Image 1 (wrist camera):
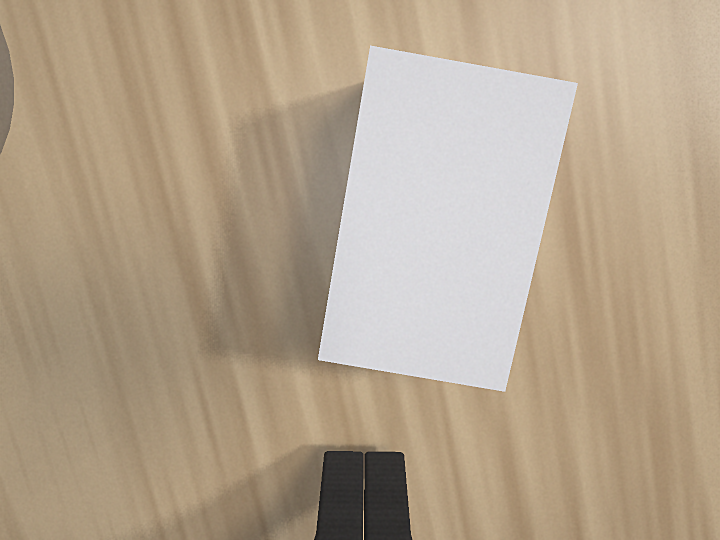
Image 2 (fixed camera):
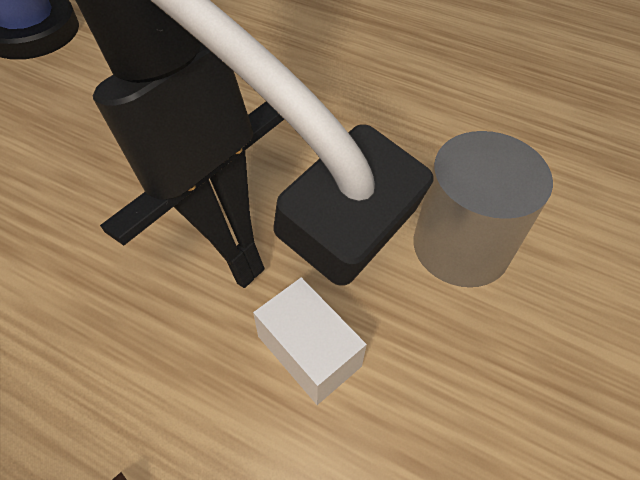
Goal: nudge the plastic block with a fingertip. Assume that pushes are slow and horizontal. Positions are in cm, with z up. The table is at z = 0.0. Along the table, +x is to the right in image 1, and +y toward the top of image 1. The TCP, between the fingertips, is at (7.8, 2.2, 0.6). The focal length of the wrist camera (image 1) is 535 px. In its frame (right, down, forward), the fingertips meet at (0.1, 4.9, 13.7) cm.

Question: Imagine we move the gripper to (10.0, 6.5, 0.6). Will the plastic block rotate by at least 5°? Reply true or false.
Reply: true
